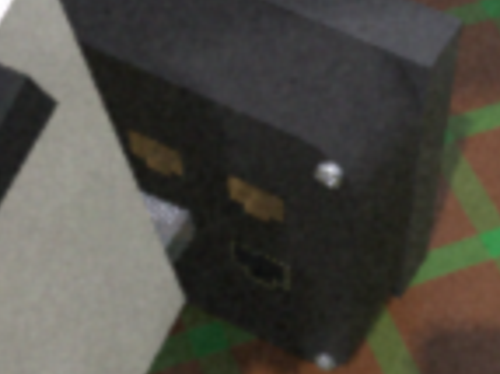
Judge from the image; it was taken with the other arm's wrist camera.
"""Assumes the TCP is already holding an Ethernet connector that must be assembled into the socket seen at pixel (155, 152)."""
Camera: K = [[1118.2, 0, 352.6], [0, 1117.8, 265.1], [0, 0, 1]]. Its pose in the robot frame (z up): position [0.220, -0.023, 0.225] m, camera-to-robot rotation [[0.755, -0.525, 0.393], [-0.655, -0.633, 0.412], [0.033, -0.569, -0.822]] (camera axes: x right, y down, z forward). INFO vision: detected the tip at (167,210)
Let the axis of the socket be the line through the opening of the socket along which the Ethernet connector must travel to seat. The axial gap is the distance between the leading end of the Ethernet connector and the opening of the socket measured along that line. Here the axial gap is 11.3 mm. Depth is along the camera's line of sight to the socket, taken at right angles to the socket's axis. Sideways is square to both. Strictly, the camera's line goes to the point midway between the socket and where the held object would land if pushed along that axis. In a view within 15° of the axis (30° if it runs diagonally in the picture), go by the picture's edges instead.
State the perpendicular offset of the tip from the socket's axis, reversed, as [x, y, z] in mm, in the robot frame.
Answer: [-3.7, 9.9, -0.9]

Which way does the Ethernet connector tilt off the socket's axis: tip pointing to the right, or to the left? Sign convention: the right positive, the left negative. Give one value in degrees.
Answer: -4.2

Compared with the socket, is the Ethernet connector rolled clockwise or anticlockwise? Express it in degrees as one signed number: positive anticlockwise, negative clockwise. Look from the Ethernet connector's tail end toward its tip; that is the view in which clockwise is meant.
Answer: +2.2

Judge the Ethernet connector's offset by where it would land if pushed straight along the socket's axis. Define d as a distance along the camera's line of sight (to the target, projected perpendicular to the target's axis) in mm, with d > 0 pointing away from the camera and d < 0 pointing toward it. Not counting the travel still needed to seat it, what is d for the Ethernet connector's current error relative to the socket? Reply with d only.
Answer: -5.9

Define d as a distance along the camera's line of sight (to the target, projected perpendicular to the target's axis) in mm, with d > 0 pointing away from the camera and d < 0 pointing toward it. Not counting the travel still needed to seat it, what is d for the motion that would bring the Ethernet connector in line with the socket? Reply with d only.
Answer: 5.9

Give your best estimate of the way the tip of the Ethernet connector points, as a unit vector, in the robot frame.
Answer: [0.92, 0.37, 0.11]

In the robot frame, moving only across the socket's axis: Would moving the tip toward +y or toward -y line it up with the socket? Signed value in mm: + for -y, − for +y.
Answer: -9.9

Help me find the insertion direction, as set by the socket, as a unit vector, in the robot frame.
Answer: [0.94, 0.35, 0.00]

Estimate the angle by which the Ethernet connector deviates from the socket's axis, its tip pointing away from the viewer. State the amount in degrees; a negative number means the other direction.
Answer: -4.7
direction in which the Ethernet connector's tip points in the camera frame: [0.46, -0.78, 0.43]
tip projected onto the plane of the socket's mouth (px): (200,170)
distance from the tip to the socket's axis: 10.6 mm
